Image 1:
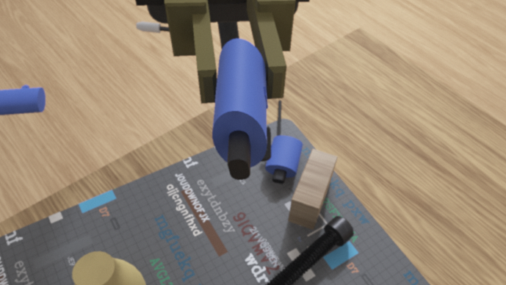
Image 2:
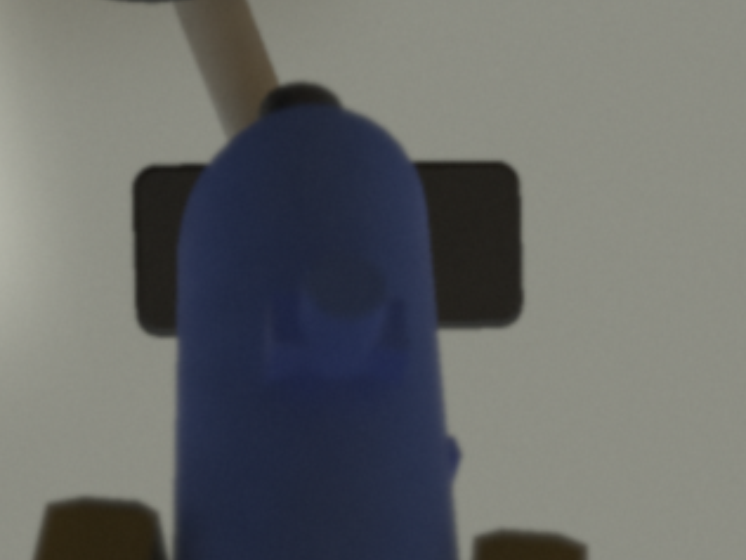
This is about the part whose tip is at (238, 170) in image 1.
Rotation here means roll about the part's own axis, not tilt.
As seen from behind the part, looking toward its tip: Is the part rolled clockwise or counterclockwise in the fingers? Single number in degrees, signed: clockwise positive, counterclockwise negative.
8

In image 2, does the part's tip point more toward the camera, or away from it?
Away

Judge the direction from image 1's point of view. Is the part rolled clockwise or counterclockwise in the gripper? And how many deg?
Counterclockwise, 8°

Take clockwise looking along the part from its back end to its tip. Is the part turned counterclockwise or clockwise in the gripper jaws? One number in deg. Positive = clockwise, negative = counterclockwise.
8
